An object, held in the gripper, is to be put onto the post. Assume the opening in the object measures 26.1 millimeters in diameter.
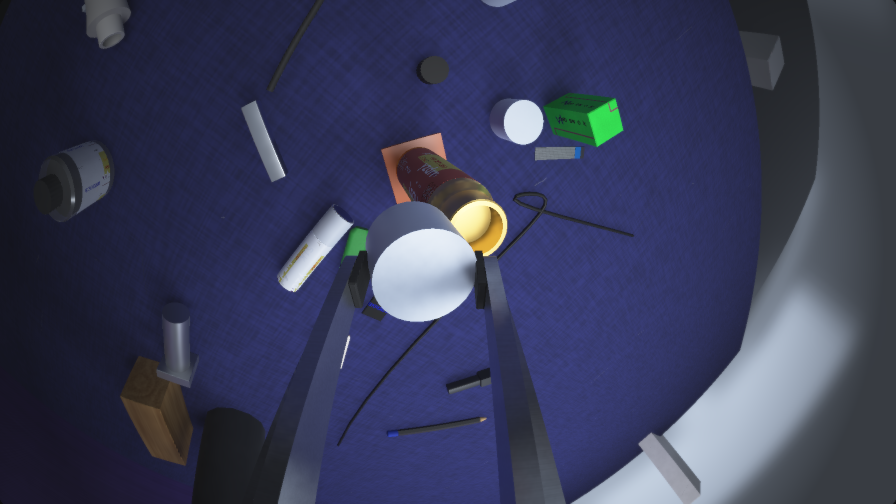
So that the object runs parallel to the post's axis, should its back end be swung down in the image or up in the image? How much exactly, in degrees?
0°

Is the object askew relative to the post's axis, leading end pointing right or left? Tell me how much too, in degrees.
0°
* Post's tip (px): [478, 231]
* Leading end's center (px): [410, 243]
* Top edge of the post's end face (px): [479, 201]
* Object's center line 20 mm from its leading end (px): [424, 275]
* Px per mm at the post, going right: 2.5
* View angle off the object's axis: 28°
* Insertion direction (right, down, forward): [-0.30, -0.46, 0.84]
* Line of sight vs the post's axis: 34°
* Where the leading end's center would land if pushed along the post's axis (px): [406, 235]
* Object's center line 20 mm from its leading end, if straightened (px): [424, 275]
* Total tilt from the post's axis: 0°
